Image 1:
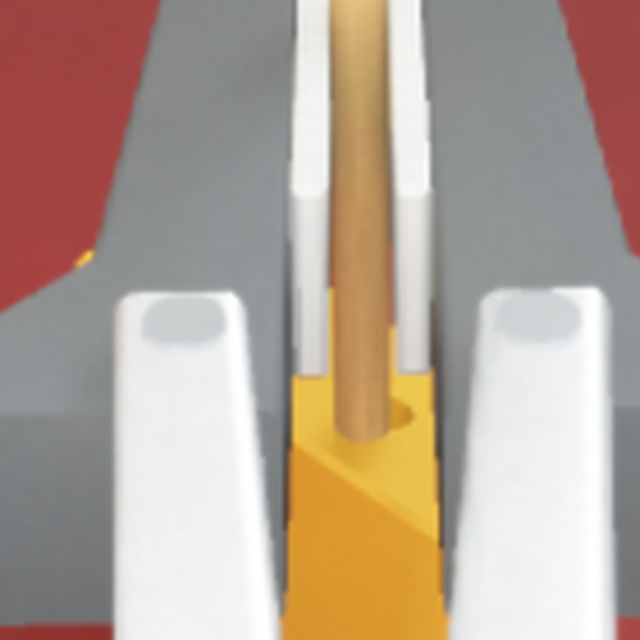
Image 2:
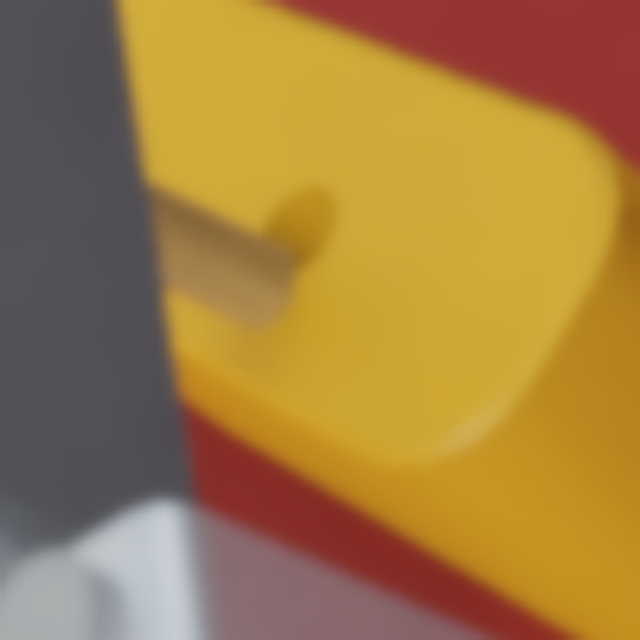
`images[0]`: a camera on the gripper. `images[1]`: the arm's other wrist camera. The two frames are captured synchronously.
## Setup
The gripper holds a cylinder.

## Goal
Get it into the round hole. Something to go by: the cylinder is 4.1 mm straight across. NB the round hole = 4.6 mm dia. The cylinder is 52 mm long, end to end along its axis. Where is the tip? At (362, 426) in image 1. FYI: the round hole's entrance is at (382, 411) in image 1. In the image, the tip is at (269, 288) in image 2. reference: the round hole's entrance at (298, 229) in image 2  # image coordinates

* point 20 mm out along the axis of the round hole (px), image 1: (418, 166)
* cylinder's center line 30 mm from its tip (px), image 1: (359, 63)
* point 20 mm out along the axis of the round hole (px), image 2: (13, 1)
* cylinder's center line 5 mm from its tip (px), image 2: (189, 249)
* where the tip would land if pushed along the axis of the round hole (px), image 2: (275, 293)
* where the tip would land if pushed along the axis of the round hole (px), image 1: (362, 432)

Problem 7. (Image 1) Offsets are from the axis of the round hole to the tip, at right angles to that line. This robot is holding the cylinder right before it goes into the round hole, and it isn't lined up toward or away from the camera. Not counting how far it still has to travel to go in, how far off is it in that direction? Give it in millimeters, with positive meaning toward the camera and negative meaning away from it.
+3 mm

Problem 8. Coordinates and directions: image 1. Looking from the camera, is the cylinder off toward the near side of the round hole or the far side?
Near side

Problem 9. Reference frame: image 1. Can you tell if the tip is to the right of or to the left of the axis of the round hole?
left

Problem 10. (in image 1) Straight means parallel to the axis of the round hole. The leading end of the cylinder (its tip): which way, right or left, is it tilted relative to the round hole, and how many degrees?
Right, 7.2°

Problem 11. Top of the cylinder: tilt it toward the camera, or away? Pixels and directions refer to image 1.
Away

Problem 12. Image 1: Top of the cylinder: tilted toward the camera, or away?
Toward
